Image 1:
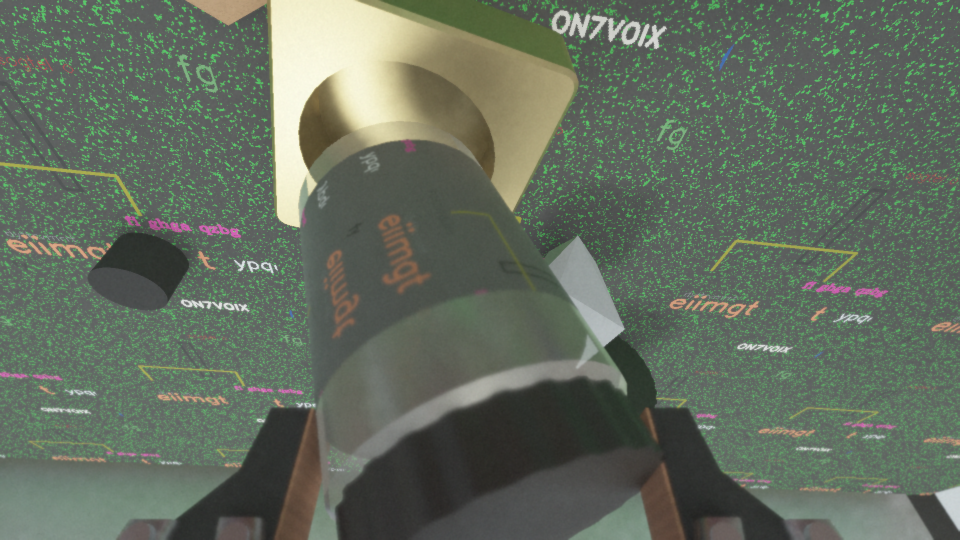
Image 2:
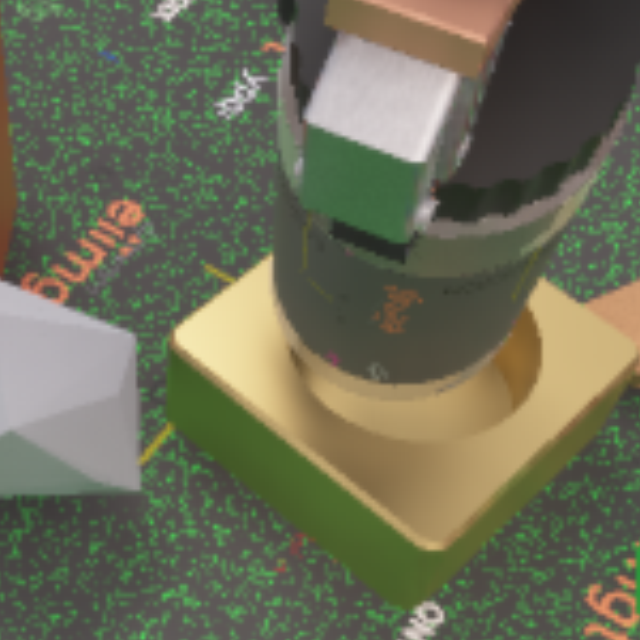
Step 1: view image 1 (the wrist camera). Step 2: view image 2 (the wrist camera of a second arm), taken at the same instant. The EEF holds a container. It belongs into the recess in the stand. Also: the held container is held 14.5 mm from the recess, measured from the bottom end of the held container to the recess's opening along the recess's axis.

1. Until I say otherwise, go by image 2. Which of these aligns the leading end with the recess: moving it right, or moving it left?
right

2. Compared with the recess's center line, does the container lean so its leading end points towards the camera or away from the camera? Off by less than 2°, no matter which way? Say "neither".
away

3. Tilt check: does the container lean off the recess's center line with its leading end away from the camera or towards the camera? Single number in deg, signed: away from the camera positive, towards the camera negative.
20.1

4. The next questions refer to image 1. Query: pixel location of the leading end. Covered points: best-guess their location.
(396, 206)

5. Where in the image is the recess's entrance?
(399, 159)

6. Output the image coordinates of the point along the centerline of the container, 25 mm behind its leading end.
(414, 254)

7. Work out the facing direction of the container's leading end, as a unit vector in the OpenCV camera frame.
[-0.34, -0.66, 0.67]

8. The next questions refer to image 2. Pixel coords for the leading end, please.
(395, 283)

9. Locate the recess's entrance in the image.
(414, 336)

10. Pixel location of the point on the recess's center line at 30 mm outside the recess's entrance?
(442, 248)

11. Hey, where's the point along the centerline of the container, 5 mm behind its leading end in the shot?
(397, 274)

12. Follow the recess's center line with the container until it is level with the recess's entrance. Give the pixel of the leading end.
(383, 324)

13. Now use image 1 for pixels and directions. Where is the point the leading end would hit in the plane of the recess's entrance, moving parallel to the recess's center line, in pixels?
(402, 179)

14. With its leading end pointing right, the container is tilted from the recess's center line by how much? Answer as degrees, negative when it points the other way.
-17.9

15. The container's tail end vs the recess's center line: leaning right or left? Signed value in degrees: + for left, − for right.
-17.9
